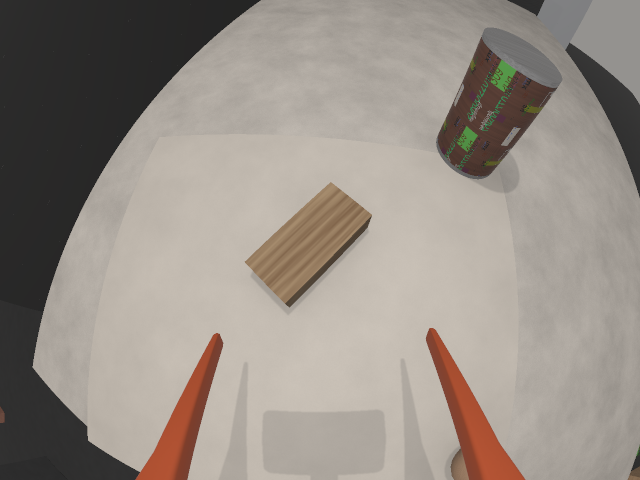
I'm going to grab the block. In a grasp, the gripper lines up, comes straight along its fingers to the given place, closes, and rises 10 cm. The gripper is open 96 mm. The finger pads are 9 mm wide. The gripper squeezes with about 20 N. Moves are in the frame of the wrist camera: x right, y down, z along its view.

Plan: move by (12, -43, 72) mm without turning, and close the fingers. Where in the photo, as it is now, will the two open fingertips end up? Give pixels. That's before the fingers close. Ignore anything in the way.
(271, 244) and (407, 241)

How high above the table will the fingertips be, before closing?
11 mm

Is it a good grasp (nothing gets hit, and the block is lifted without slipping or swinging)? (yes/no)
no

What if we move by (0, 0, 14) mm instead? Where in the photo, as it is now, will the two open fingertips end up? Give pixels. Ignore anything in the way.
(230, 329) and (417, 324)

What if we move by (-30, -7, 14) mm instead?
(178, 311) and (360, 313)

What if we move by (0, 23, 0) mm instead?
(226, 379) and (422, 375)

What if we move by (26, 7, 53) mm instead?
(289, 321) and (432, 314)
